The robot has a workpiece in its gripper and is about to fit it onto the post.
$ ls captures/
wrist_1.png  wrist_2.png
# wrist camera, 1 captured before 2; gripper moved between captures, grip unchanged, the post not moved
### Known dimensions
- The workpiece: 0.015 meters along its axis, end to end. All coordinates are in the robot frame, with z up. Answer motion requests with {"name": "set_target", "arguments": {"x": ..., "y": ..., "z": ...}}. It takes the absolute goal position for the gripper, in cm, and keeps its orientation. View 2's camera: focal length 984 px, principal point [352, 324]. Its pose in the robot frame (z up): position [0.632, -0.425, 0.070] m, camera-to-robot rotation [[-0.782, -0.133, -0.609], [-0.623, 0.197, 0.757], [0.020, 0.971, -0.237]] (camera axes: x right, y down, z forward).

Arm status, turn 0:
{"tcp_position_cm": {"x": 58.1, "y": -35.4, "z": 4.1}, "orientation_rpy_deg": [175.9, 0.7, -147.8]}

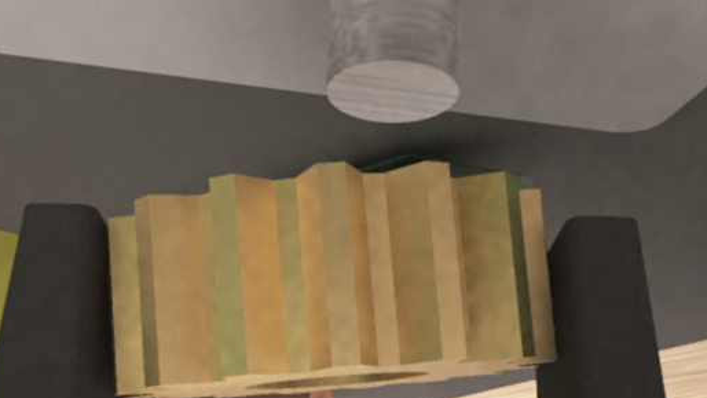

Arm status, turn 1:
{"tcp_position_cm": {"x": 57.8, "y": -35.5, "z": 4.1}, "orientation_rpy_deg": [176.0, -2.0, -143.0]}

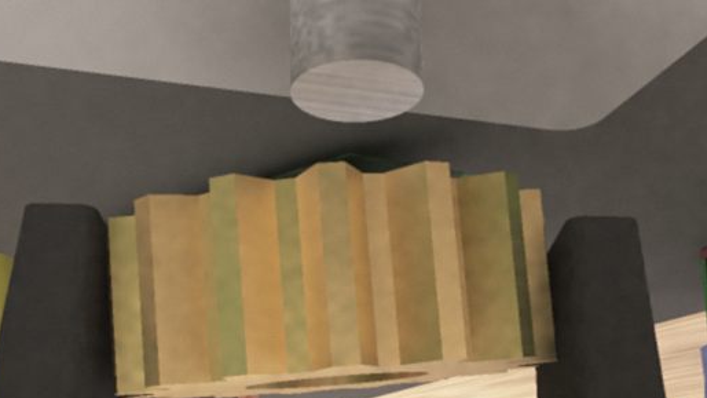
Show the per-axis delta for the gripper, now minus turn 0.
{"x": -0.3, "y": -0.1, "z": 0.0}

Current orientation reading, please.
[176.0, -2.0, -143.0]

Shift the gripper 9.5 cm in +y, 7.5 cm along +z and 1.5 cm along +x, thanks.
{"name": "set_target", "arguments": {"x": 59.3, "y": -26.0, "z": 11.6}}
